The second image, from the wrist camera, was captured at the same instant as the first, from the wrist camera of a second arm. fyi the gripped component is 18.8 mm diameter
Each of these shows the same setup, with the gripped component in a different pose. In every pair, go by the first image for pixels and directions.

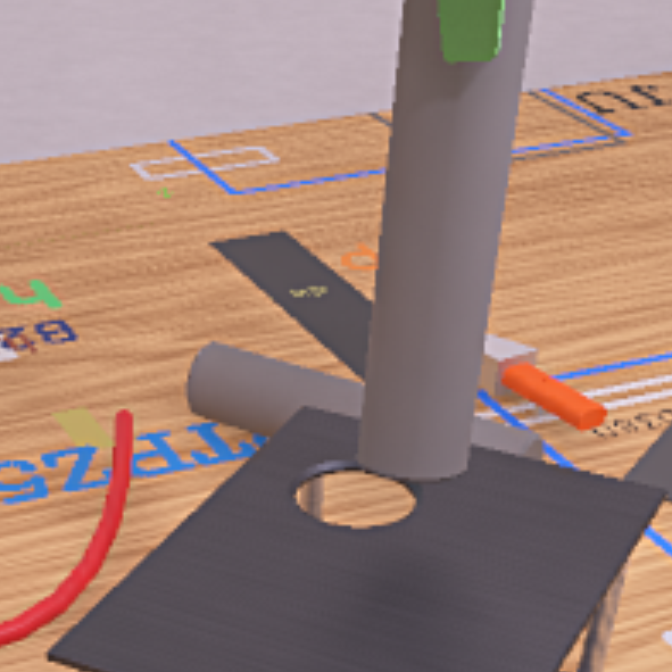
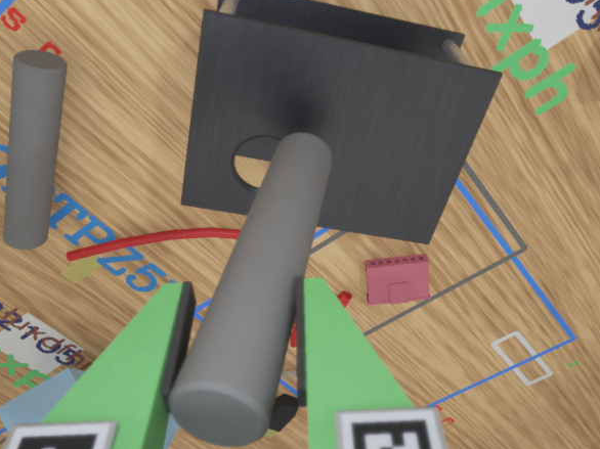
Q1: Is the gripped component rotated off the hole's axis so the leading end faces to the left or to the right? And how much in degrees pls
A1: 0 deg

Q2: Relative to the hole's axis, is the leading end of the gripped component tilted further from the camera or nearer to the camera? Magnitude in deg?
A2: 11 deg nearer

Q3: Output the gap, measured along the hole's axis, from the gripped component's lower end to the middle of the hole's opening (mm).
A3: 13.1

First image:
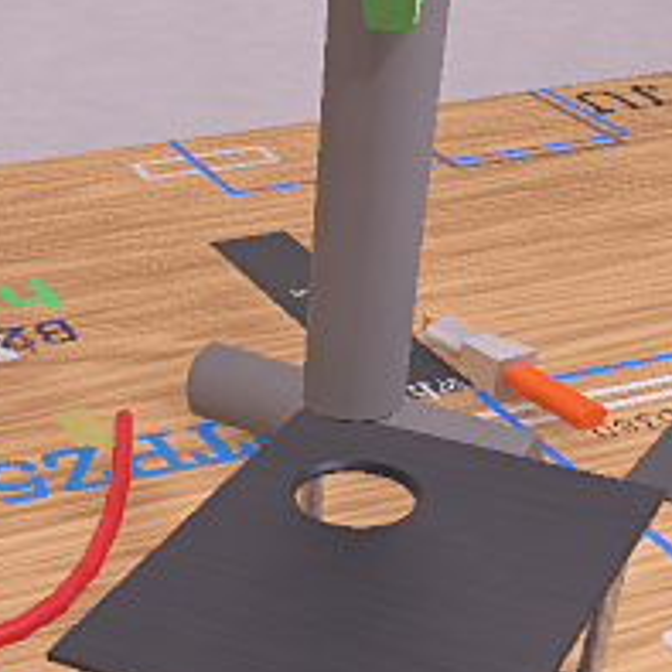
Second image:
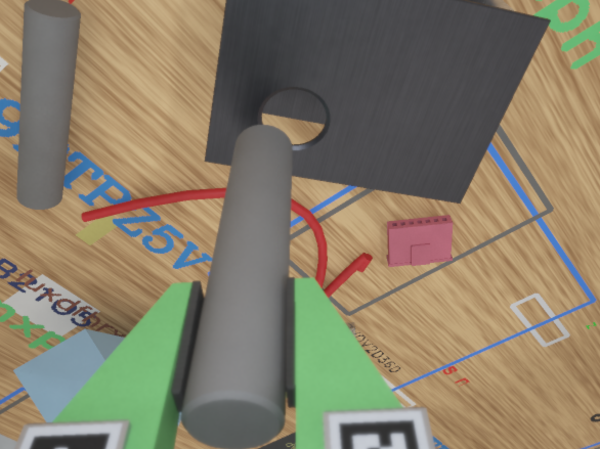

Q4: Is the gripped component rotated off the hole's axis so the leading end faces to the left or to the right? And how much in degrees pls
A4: 0 deg

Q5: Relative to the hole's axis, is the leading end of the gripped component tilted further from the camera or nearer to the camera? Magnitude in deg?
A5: 1 deg nearer

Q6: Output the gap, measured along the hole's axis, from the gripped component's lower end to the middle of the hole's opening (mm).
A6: 12.1

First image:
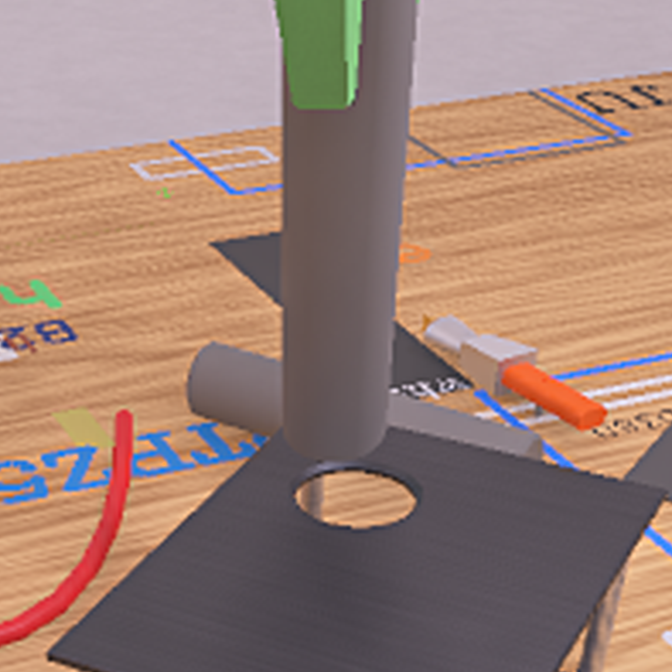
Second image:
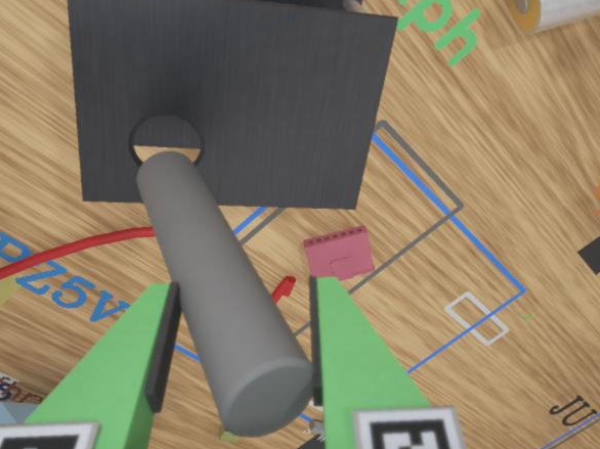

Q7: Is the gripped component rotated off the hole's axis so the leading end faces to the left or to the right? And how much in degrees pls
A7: 2 deg right

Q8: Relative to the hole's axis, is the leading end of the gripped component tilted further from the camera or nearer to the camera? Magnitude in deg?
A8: 16 deg further

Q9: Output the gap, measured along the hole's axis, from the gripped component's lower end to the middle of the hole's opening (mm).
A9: 11.3

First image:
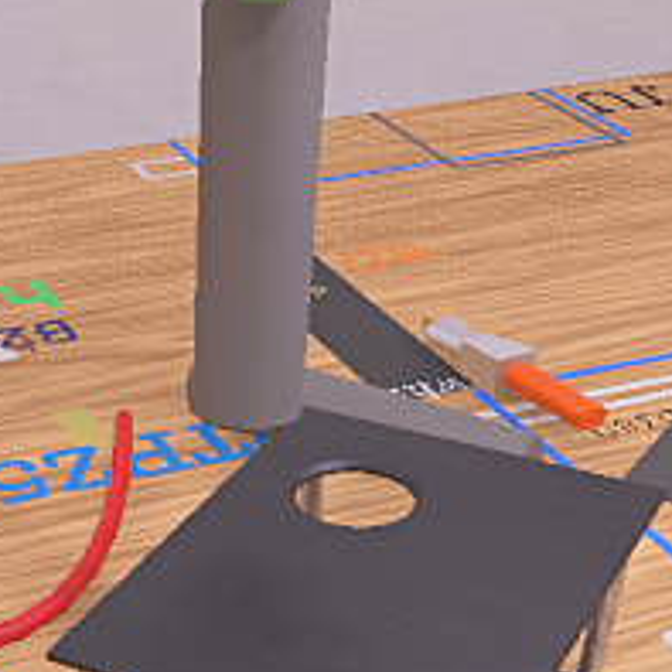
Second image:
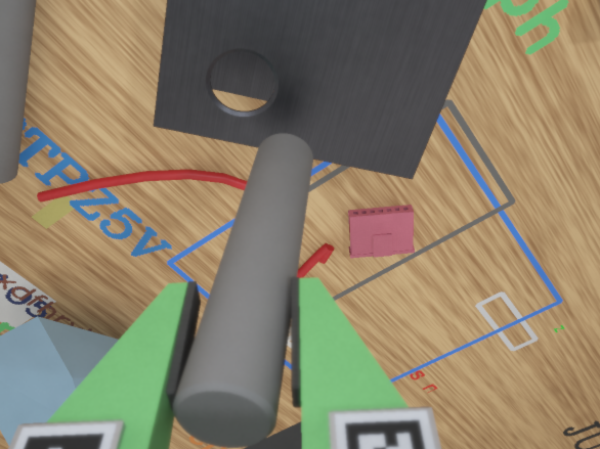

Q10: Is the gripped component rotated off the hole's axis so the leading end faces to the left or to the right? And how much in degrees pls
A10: 0 deg

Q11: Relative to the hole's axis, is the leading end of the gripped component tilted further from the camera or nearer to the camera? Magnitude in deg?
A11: 6 deg nearer

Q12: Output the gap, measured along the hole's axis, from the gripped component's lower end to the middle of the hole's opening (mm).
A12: 19.4

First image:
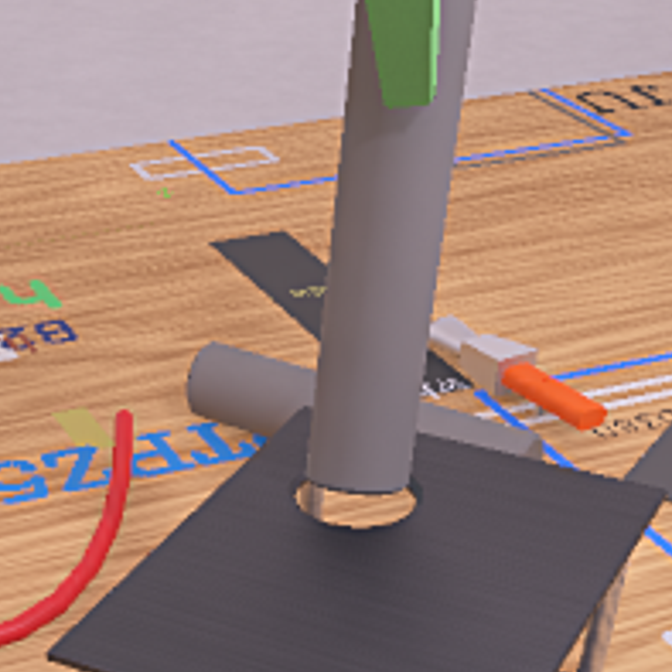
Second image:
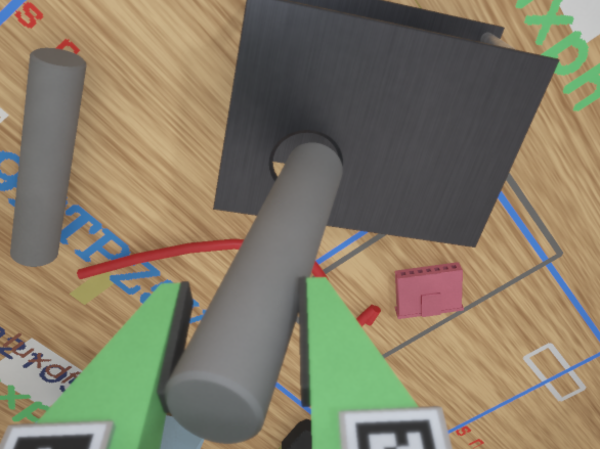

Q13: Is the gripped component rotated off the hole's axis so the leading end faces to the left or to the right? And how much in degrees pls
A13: 2 deg left

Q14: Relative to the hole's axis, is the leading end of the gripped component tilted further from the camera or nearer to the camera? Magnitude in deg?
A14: 16 deg nearer

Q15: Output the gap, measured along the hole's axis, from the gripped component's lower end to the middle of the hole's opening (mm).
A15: 3.0

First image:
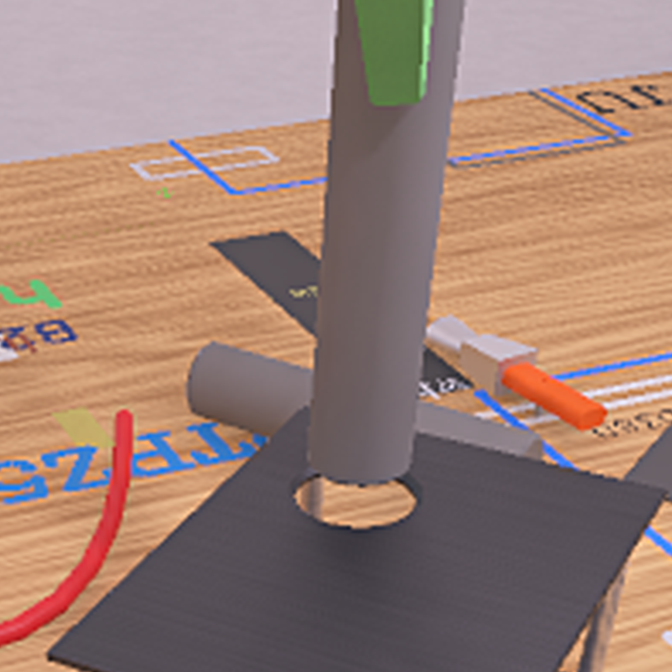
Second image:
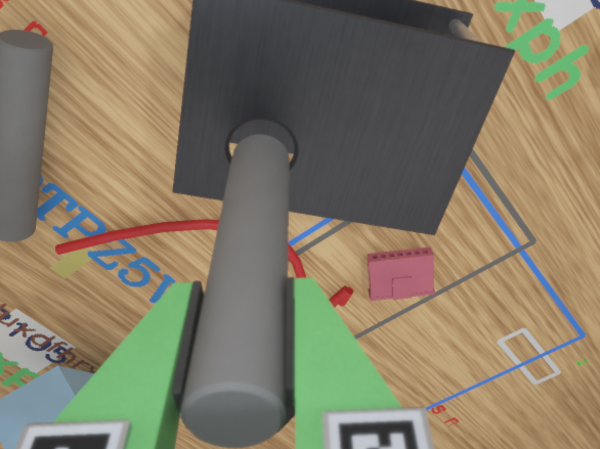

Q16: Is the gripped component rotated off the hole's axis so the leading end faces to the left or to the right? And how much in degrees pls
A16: 0 deg

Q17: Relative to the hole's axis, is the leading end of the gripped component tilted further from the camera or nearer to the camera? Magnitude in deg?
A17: 0 deg

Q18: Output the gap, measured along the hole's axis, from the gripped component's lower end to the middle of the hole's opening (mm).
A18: 5.4
